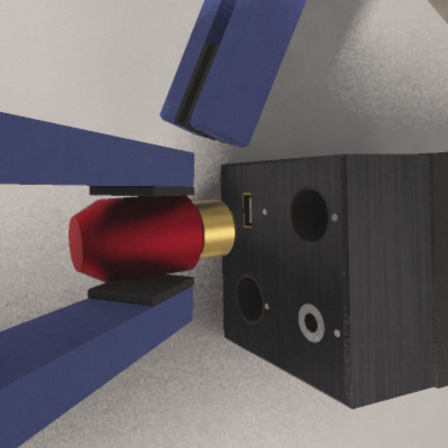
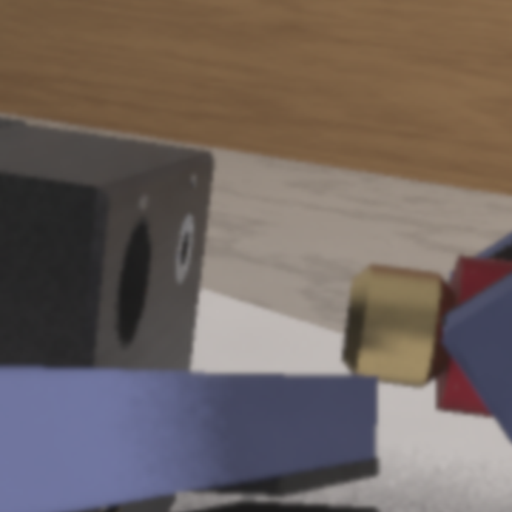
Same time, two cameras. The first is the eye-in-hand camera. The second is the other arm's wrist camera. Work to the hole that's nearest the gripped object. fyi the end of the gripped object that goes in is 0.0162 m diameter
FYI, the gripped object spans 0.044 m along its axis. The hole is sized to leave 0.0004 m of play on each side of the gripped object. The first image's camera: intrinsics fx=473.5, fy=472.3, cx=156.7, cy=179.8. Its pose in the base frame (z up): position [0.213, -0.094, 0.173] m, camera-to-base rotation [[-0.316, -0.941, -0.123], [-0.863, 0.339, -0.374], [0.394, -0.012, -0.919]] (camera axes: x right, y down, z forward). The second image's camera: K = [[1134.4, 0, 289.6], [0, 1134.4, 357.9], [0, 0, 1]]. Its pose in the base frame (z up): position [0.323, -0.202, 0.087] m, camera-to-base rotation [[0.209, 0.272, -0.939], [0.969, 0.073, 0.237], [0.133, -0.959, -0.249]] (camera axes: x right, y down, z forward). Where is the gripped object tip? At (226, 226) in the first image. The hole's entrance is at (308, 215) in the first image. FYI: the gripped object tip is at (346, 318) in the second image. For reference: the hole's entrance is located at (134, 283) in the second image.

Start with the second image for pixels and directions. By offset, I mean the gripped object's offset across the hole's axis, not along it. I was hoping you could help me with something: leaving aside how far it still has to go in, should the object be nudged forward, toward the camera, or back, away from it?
forward

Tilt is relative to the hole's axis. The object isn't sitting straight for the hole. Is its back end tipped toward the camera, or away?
Away

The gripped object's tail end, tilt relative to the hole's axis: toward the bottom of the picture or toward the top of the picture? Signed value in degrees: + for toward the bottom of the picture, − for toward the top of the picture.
-1

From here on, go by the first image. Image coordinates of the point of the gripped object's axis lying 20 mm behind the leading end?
(163, 233)

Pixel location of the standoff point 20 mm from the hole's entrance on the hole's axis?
(254, 218)

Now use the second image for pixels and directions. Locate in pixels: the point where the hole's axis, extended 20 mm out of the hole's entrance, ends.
(277, 305)

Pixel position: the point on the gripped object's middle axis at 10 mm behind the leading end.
(418, 328)

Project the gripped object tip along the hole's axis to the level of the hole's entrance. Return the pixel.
(137, 286)

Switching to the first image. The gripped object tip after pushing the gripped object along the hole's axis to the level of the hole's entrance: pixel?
(307, 221)
